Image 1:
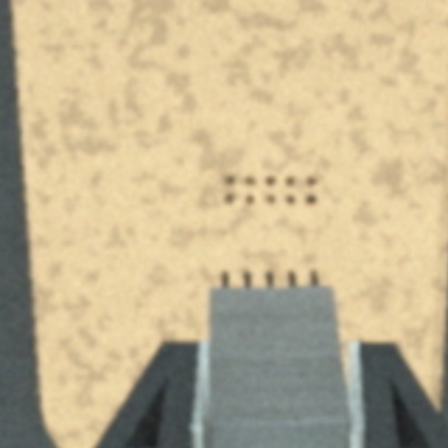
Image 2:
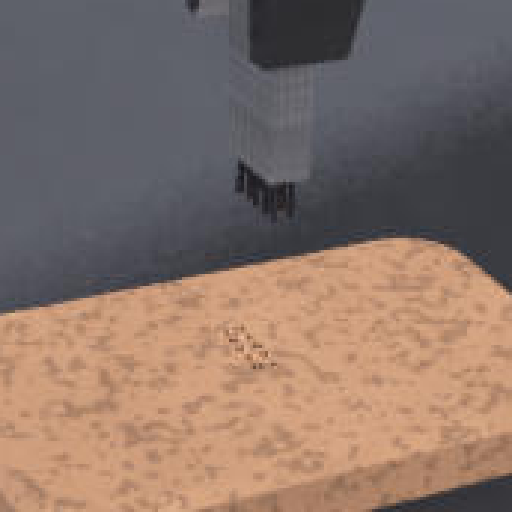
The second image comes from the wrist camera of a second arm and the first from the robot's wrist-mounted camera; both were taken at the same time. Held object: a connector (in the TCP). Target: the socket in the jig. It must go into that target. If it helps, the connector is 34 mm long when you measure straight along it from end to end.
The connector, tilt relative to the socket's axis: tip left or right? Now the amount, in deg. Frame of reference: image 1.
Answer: 2° left

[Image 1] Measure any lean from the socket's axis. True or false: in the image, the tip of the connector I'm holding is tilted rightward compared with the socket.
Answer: False

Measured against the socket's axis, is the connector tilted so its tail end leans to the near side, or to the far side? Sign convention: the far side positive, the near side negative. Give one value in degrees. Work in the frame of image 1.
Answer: 0

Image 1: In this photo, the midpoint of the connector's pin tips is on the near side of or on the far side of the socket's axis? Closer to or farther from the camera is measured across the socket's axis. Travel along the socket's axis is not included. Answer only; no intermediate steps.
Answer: Far side

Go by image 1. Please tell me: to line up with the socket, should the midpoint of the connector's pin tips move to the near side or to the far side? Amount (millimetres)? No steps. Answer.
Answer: 1.3 mm to the near side

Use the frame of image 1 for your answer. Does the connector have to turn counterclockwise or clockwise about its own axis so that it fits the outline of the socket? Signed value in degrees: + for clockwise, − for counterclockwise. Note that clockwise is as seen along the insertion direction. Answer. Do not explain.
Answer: 0
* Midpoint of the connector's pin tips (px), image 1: (269, 283)
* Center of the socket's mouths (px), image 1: (270, 190)
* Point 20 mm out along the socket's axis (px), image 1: (269, 263)
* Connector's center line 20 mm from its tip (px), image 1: (275, 373)
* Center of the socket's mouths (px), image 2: (248, 347)
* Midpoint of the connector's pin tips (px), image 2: (265, 204)
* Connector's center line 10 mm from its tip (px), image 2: (267, 138)
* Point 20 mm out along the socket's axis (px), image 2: (256, 223)
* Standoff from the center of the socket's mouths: 22.7 mm
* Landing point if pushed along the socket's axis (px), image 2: (256, 345)
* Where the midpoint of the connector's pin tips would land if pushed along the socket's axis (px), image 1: (270, 199)
